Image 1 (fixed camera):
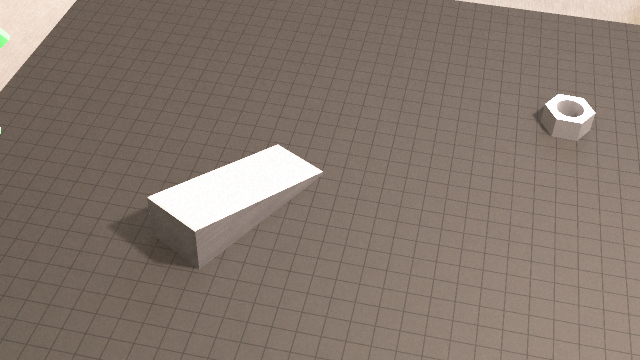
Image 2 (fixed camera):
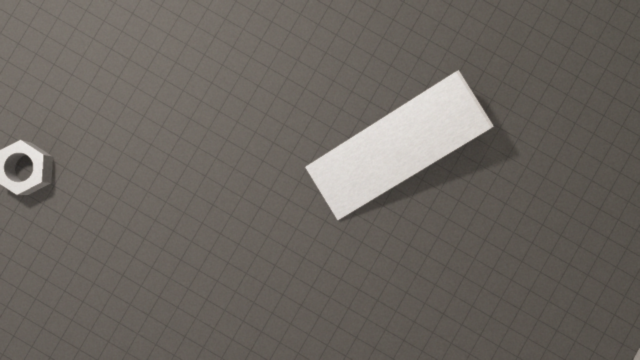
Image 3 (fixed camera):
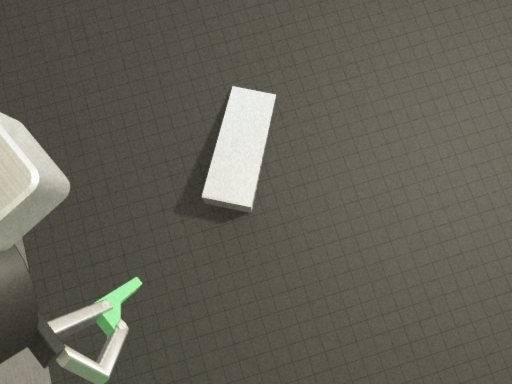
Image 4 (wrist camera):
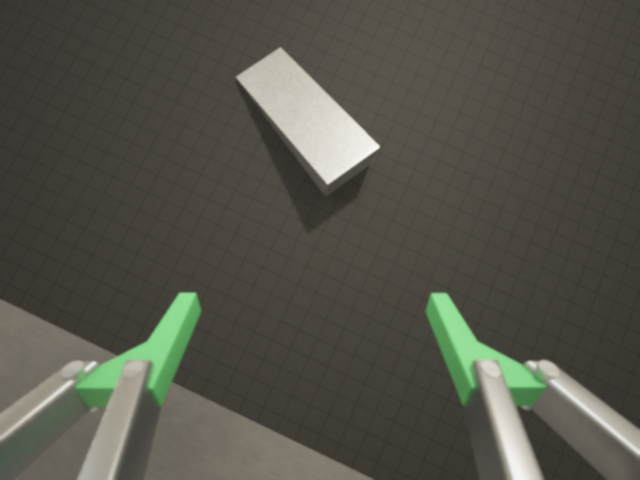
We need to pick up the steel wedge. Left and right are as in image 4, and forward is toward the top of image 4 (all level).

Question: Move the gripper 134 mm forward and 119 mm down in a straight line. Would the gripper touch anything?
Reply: Yes
